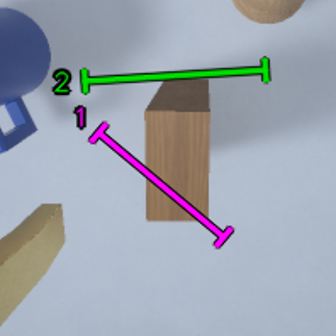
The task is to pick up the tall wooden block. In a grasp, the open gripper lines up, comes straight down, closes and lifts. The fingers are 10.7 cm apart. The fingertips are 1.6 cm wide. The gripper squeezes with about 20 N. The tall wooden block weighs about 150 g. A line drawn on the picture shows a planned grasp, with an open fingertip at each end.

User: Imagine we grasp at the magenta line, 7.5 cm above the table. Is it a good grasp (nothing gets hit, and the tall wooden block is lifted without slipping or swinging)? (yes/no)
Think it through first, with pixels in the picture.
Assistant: Open fingertips: (98, 132) and (223, 237)
Way in: clear.
The fingers overlap it by 4.0 cm from their tips.
They meet a corner or a slope.
That's too steep for friction to hold.
Answer: no
